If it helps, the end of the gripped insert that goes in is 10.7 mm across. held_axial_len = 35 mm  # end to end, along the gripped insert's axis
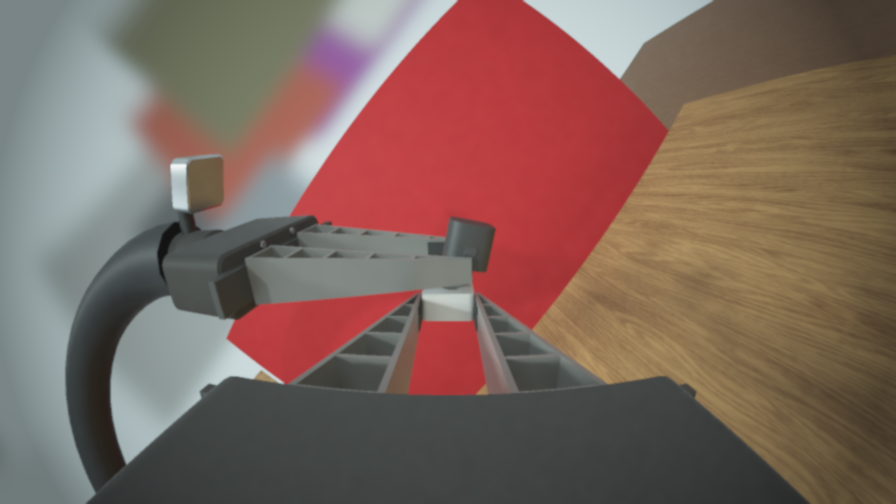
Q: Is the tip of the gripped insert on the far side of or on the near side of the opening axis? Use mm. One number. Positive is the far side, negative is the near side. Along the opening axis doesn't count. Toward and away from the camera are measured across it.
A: 0.6
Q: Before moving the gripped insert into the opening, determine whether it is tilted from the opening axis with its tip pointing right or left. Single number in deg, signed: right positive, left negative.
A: -11
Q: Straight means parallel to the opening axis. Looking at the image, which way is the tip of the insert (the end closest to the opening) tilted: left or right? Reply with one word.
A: left
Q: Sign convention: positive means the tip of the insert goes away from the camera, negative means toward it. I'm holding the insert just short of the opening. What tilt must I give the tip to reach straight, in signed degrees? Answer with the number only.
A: 5
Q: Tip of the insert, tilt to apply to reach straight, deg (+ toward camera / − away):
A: -5°
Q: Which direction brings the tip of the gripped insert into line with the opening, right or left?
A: left
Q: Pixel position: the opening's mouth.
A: (452, 286)
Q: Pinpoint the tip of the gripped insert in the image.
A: (459, 282)
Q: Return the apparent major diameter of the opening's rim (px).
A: 21 px
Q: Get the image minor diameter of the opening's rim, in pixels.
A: 8 px
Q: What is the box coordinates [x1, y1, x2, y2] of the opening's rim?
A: [441, 282, 462, 290]
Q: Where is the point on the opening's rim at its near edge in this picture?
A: (451, 290)
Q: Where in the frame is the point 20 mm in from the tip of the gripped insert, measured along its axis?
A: (466, 248)
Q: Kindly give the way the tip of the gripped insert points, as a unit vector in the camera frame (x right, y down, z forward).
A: [-0.19, 0.96, 0.20]
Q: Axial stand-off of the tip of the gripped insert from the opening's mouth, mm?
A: 2.0 mm
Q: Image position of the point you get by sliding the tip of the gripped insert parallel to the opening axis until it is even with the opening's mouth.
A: (459, 285)
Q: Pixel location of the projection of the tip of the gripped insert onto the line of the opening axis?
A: (452, 282)
